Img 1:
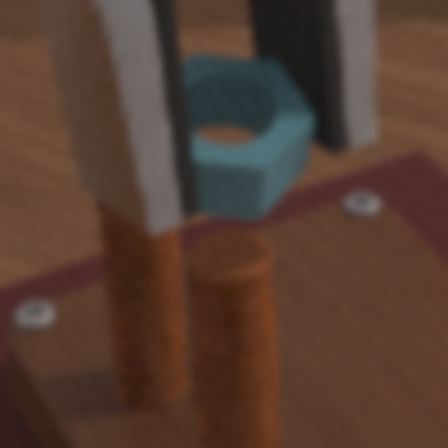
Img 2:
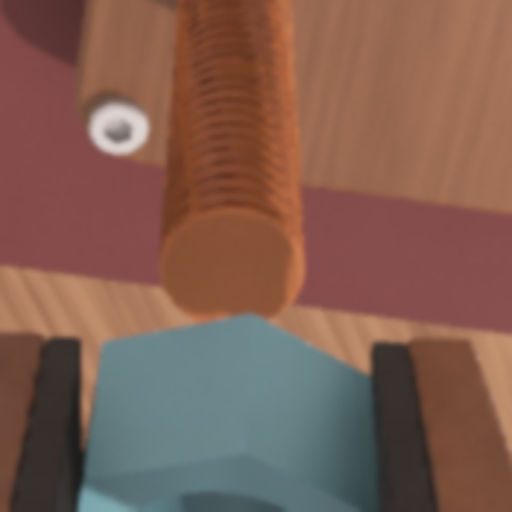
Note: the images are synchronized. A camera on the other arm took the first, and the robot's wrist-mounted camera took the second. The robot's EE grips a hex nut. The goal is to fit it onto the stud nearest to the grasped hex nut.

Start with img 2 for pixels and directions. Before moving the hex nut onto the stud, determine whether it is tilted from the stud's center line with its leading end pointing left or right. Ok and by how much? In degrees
Right, 3 degrees

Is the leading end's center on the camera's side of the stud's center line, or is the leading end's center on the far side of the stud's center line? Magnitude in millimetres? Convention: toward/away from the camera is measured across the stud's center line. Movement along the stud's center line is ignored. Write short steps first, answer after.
Img 2: leading end at x=228, y=402, stud at x=231, y=272
Img 1: leading end at x=222, y=162, stud at x=228, y=252
Let g be the gap along the axis, d the offset away from img 2's camera, and s the offset to the right in img 2
s ≈ -0.1 mm
In img 2 it looks 8.8 mm out along the axis: 0.61 g + 0.79 d = 8.8
In img 1 it looks 11.8 mm out along the axis: 0.82 g - 0.49 d + 0.3 s = 11.8
Solving: g = 14.4 mm, d = 0.0 mm
Answer: 0.0 mm

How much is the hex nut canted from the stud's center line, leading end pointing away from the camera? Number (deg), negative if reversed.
-17
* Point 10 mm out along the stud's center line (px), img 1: x=225, y=190
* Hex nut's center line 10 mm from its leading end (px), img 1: x=228, y=109
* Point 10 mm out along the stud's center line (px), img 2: x=230, y=358
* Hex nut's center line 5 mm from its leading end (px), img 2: x=224, y=469
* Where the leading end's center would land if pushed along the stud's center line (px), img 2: x=230, y=271
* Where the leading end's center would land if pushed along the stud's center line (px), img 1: x=227, y=252
